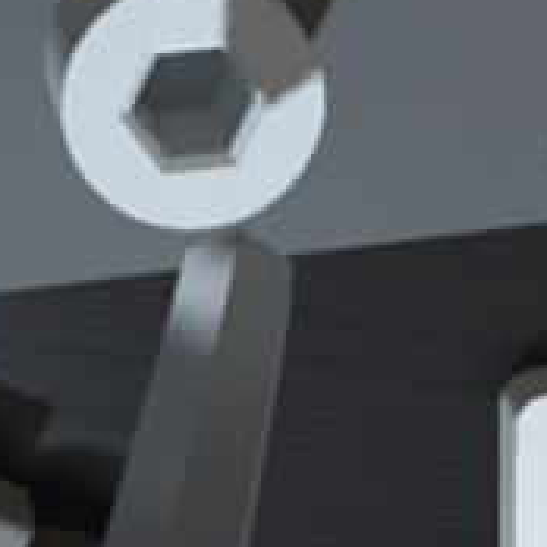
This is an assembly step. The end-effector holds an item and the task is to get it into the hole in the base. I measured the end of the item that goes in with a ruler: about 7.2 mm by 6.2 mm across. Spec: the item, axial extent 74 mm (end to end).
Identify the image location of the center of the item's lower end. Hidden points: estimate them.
(239, 280)
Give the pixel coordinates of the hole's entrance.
(195, 107)
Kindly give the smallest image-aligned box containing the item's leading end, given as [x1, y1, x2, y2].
[193, 236, 286, 324]
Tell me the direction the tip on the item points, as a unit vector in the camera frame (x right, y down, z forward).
[0.00, -0.56, 0.83]
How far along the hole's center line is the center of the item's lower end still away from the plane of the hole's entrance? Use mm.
12.7 mm
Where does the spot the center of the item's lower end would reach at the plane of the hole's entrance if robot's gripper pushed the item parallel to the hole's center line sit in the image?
(203, 196)
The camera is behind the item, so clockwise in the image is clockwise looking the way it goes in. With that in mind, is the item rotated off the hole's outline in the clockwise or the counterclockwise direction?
It's rotated off in the counterclockwise direction.
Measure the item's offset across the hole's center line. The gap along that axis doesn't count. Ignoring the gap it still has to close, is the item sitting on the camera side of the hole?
No
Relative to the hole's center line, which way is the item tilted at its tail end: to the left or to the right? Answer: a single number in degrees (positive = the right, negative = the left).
-16
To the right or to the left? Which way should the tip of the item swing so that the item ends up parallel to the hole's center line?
Left
